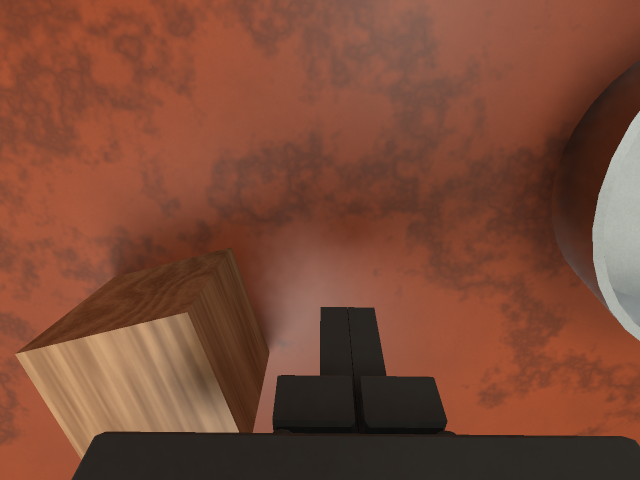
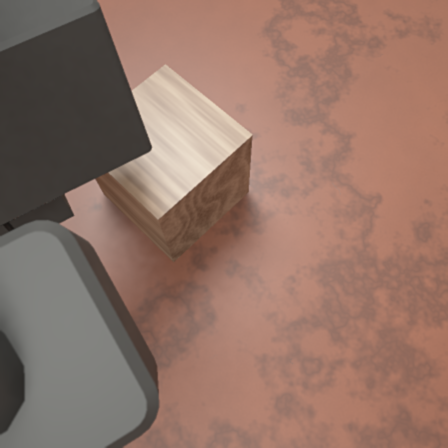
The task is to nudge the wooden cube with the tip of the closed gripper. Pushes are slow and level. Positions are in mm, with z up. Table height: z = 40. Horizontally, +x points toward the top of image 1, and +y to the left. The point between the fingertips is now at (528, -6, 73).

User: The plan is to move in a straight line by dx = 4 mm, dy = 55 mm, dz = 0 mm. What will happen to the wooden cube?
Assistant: It slides, and turns counterclockwise by about 25° (seen from above).

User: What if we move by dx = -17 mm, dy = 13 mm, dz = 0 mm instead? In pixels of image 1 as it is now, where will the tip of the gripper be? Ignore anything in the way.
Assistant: (308, 360)

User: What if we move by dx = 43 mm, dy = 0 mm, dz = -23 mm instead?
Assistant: (344, 182)

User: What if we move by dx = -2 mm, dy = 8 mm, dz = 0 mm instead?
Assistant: (323, 322)
